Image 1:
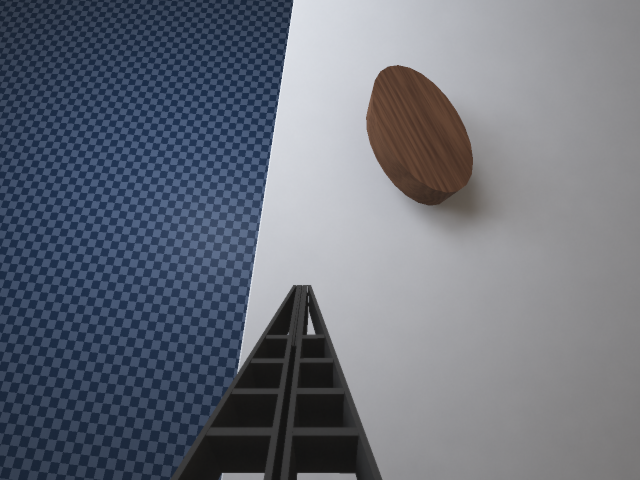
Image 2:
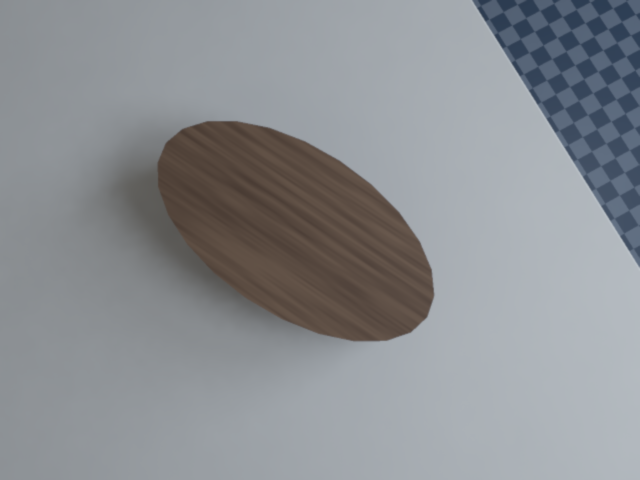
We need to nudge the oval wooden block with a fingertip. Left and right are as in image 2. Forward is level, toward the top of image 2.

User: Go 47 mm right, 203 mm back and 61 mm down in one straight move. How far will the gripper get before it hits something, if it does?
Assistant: All the way
